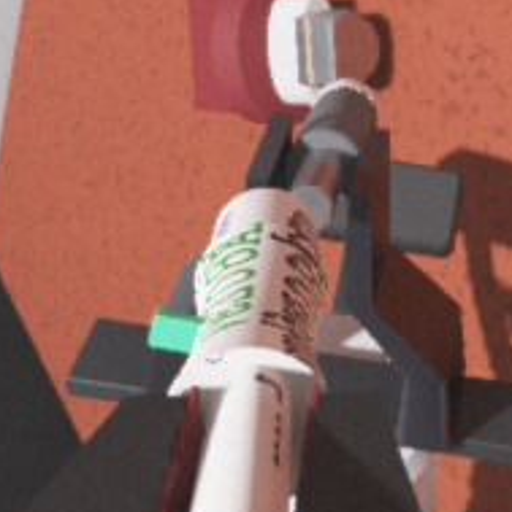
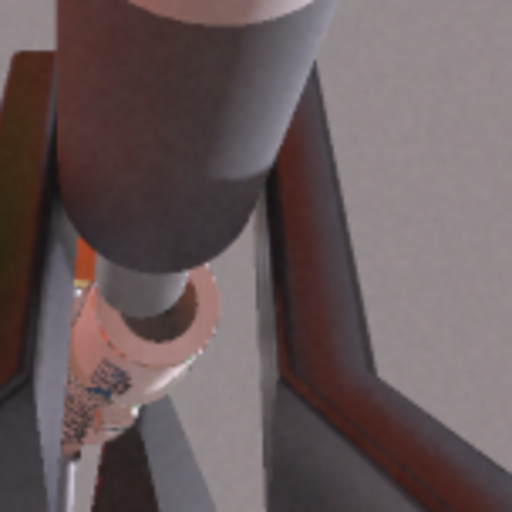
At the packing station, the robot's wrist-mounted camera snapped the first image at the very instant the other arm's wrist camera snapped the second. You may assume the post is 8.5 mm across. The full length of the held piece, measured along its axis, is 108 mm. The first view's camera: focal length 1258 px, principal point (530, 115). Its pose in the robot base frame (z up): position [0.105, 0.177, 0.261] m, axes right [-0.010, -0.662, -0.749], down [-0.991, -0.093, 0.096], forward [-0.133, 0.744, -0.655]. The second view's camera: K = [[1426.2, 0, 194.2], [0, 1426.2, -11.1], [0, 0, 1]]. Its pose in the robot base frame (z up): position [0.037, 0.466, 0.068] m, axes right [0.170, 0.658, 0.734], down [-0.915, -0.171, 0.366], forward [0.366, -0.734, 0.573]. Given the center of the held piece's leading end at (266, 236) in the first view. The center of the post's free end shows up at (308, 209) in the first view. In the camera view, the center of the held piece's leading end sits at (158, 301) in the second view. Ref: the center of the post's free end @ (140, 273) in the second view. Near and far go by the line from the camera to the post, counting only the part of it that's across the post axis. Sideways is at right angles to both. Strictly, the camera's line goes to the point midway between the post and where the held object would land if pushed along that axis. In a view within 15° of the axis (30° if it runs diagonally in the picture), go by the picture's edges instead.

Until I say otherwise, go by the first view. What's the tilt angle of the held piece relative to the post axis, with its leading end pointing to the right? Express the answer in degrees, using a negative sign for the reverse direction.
-6
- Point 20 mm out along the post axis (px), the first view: (294, 246)
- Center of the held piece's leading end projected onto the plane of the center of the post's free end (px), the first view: (292, 182)
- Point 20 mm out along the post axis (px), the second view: (131, 321)
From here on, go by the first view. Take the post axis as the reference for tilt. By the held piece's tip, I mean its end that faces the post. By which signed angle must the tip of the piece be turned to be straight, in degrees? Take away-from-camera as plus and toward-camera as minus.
-3°
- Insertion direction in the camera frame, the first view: [-0.06, -0.21, 0.98]
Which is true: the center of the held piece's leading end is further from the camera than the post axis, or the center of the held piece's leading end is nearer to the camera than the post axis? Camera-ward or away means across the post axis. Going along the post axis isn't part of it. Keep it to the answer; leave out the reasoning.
Nearer
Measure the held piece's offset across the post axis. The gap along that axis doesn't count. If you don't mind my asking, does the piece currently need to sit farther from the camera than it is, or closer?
farther
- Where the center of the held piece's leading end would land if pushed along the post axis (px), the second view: (177, 226)
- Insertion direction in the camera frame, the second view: [0.08, -0.43, -0.90]
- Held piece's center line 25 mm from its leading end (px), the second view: (126, 341)
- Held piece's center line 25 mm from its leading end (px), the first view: (261, 293)
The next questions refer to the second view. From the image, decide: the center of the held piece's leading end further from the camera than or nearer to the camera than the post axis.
Further
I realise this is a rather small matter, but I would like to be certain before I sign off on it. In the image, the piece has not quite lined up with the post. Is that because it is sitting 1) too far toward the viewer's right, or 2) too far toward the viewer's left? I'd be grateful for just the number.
1
